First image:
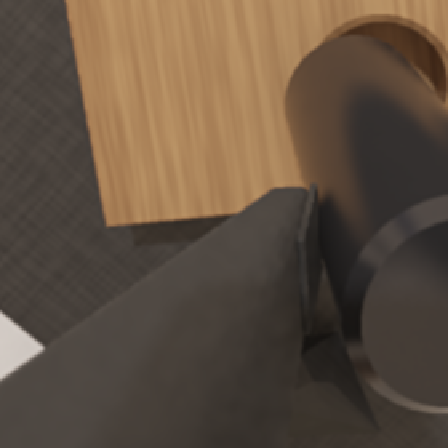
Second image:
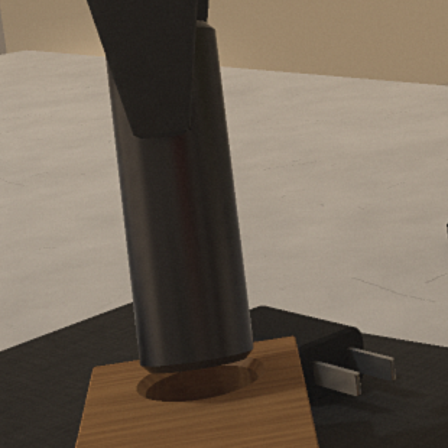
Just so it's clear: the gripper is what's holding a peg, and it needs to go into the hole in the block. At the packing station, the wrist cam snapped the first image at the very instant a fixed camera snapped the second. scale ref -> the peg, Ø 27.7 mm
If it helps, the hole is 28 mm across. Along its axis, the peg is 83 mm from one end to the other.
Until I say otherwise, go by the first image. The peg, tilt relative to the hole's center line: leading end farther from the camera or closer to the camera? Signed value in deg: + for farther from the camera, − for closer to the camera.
3
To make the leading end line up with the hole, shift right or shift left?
Right
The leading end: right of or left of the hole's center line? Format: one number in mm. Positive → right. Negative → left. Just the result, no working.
-5.8
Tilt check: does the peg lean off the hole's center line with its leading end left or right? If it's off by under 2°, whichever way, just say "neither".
Left
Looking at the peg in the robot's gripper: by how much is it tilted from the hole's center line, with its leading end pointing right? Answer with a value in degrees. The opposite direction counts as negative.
-12
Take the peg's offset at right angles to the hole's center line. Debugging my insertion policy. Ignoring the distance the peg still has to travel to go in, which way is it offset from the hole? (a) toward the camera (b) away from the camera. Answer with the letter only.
b
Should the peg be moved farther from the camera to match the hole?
No
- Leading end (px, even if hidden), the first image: (351, 99)
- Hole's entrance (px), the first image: (381, 88)
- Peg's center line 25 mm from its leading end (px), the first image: (373, 141)
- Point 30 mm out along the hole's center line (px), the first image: (376, 140)
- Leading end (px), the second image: (198, 364)
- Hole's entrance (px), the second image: (201, 377)
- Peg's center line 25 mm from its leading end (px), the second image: (186, 261)
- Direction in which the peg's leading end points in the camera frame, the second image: [0.13, 0.99, -0.11]
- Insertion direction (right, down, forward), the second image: [0.11, 0.99, 0.11]
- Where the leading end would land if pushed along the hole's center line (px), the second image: (201, 385)
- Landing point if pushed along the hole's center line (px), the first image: (353, 90)
